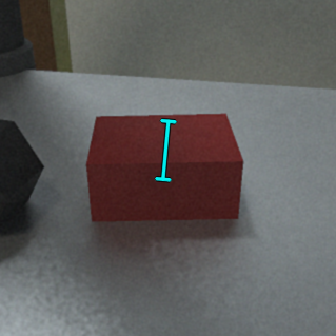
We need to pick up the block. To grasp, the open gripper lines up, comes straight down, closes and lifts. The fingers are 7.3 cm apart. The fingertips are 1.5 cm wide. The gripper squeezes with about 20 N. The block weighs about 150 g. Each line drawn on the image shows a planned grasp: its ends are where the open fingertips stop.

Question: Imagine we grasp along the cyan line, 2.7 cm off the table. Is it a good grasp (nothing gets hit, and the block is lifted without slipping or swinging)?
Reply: Yes.
